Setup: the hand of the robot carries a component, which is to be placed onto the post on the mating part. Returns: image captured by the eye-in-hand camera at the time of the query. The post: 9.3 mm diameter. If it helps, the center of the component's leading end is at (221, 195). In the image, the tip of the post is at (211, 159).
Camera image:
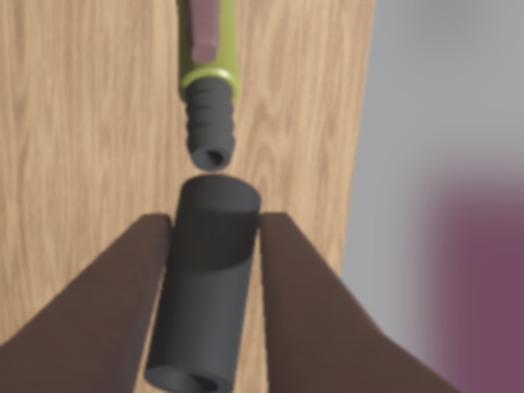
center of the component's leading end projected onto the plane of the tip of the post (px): (219, 161)
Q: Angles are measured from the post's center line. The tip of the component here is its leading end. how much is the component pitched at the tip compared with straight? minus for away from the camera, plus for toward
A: +8°
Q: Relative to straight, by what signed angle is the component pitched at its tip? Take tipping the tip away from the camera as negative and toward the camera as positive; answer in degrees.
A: +8°
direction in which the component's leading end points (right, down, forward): [0.12, -0.87, 0.47]
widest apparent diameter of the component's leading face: 82 px
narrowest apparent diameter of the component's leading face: 42 px
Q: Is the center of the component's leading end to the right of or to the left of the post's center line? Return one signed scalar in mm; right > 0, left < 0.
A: 1.6
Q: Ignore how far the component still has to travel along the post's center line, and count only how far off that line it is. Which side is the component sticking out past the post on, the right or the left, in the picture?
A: right
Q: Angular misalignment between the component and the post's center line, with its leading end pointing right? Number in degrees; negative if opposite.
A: 10
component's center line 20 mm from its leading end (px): (203, 296)
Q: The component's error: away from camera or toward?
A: Away from the camera.
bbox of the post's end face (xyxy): [191, 145, 231, 172]
